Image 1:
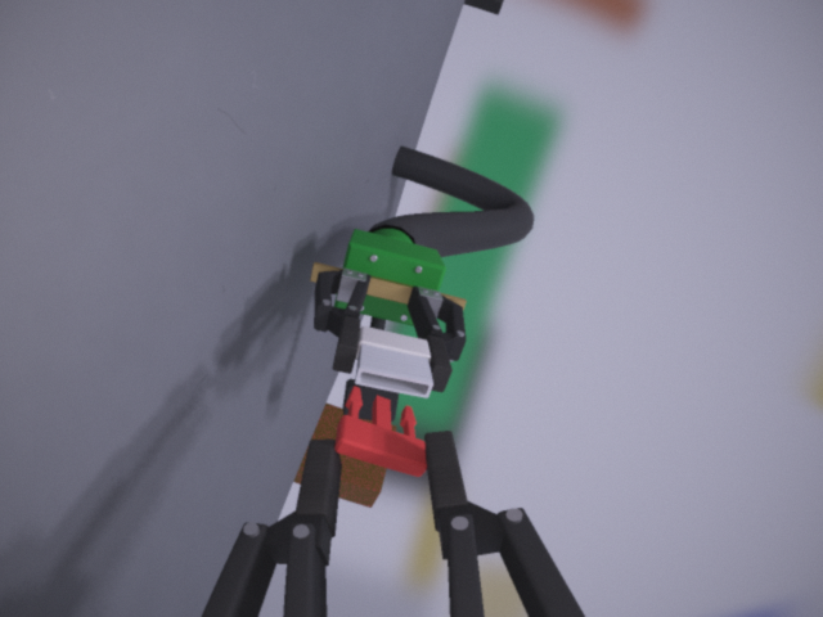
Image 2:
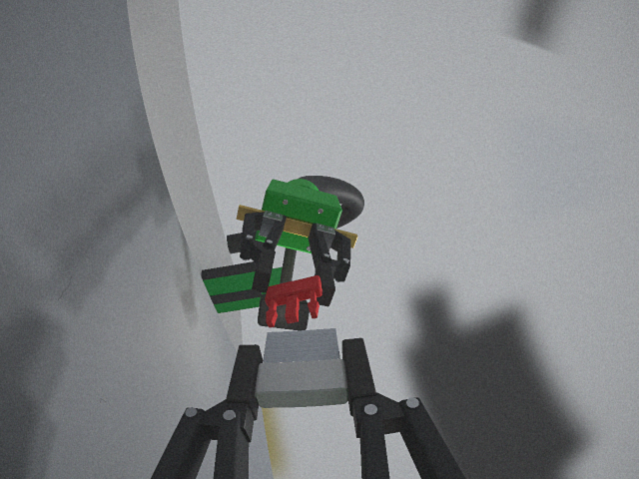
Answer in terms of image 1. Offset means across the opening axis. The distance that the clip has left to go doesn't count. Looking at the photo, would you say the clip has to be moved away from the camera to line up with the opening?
No
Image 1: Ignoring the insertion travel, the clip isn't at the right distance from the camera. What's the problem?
It's too far from the camera.
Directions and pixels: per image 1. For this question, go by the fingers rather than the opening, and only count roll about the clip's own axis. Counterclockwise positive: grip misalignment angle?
-30.4°
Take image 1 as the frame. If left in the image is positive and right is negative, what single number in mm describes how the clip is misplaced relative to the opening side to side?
+6 mm
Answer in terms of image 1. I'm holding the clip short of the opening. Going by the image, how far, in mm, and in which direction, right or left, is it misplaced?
6 mm, left
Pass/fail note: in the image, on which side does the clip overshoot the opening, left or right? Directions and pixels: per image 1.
Left
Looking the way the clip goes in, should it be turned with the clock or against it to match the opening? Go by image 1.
Against it
